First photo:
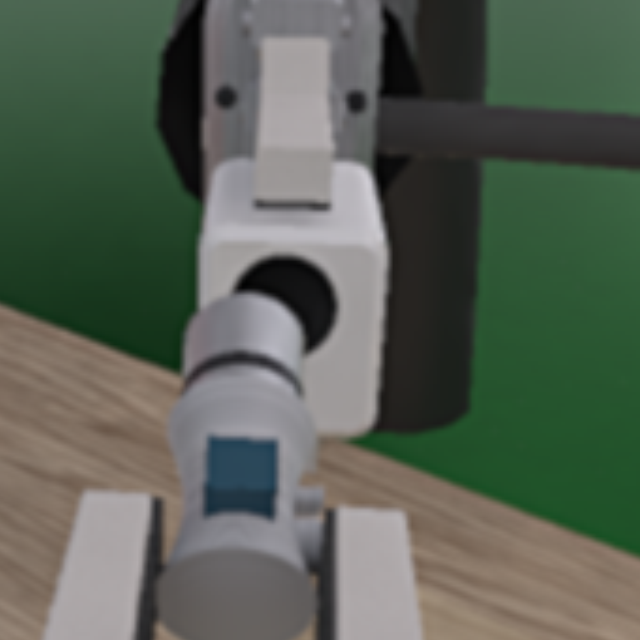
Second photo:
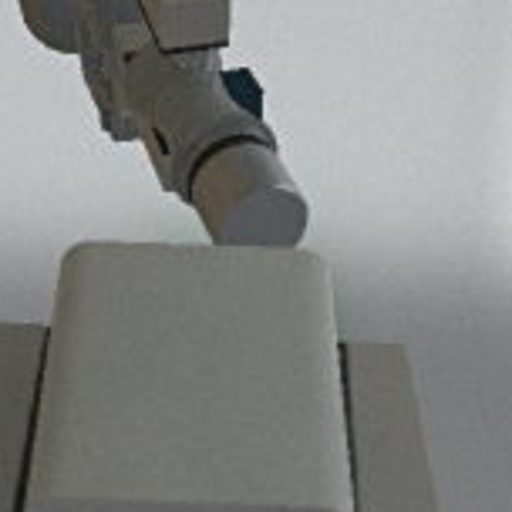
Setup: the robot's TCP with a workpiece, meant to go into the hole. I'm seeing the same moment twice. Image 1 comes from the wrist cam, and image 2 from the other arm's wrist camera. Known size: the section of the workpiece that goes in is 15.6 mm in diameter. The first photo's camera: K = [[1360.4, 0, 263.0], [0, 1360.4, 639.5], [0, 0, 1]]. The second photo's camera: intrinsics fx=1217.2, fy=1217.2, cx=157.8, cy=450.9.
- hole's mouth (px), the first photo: [283, 308]
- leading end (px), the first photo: [244, 339]
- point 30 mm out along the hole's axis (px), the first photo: [282, 380]
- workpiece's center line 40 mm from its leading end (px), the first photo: [236, 562]
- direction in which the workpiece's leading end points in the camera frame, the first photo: [0.02, -0.78, 0.63]
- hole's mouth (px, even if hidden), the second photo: [228, 332]
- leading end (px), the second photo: [263, 229]
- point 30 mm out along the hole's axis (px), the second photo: [227, 201]
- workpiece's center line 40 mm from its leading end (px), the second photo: [184, 96]
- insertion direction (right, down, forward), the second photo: [-0.03, 0.72, -0.69]
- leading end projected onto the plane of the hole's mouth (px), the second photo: [269, 363]
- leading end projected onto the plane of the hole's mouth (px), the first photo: [250, 269]

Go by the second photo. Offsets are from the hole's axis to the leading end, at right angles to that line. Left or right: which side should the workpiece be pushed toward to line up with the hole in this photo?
left

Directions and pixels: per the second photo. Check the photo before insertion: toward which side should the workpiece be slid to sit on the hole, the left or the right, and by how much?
The left, 5 mm

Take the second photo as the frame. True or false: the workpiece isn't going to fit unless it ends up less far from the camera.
True

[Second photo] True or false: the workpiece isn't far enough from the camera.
False

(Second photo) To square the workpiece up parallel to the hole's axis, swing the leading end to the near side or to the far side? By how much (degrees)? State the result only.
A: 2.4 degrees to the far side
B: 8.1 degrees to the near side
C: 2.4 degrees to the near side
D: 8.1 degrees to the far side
C

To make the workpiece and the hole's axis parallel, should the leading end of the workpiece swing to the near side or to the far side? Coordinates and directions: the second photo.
near side

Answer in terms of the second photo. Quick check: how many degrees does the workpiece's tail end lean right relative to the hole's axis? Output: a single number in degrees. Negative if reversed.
-18.7

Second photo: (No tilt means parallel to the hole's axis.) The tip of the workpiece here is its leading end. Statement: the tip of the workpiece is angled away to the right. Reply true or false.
true
